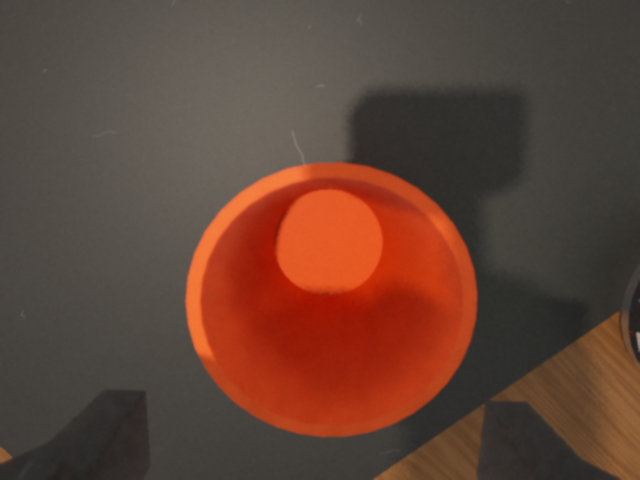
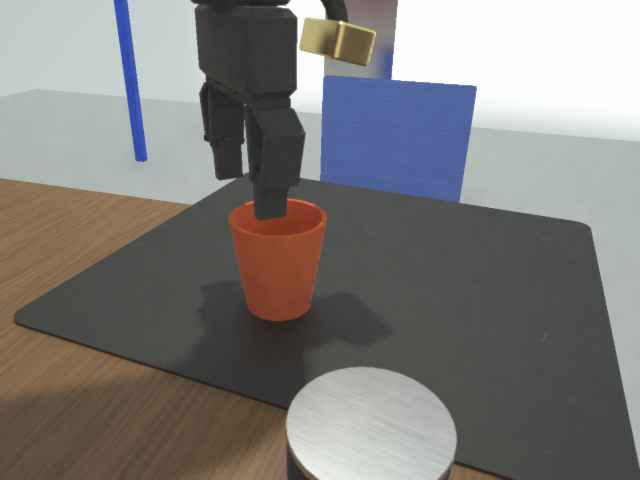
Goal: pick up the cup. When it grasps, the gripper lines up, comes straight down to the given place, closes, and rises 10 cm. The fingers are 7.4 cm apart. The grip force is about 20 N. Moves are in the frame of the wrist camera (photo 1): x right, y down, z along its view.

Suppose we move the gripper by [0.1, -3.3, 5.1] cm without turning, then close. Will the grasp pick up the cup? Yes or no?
No
